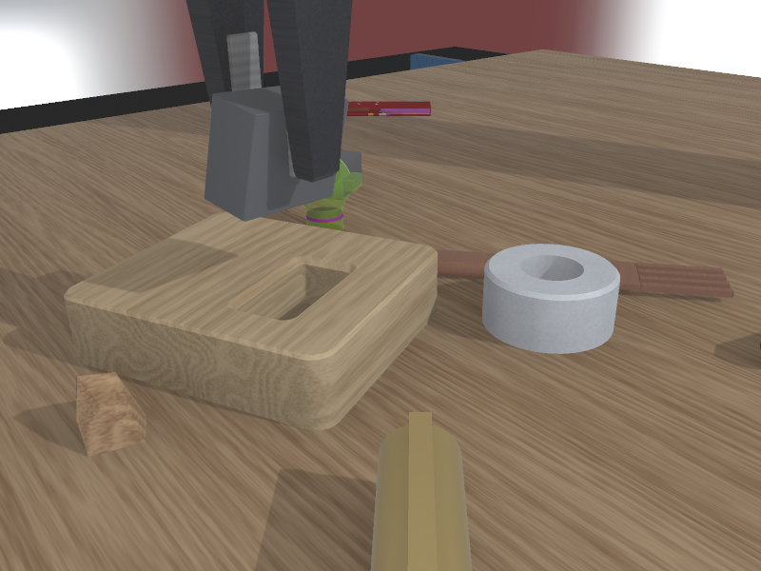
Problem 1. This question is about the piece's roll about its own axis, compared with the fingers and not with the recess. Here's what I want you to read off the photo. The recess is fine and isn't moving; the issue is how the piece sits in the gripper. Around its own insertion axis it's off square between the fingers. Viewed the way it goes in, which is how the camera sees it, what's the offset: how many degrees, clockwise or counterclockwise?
6.1 degrees counterclockwise
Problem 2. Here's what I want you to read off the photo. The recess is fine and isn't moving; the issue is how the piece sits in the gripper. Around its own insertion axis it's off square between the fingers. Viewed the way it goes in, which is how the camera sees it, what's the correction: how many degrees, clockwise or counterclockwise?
6.1 degrees clockwise
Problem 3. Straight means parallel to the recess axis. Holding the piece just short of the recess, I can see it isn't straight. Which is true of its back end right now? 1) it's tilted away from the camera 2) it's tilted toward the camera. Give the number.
2
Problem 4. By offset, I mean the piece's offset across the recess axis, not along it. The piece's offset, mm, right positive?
-4.5 mm
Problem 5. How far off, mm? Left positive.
4.5 mm
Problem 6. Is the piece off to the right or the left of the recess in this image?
The left
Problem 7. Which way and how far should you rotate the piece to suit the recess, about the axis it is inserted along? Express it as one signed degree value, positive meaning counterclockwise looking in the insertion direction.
+11.9°
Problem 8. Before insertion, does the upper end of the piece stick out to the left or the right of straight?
right
